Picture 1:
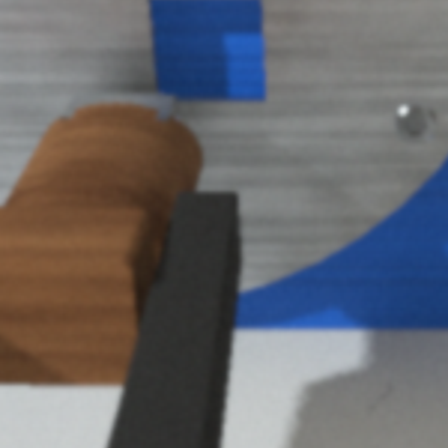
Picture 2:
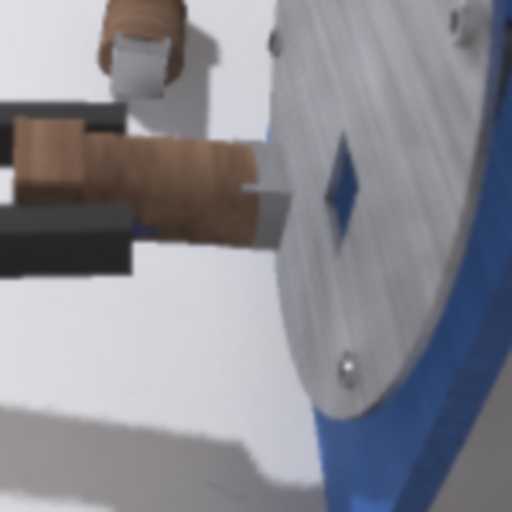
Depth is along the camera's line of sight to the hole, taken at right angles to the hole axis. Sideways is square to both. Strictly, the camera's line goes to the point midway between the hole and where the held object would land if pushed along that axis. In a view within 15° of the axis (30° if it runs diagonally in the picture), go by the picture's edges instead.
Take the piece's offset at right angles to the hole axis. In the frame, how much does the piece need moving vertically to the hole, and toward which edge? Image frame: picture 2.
1.5 mm, toward the top edge
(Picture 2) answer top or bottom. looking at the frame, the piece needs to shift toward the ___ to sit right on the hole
top
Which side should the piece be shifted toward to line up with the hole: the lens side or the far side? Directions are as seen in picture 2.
the lens side
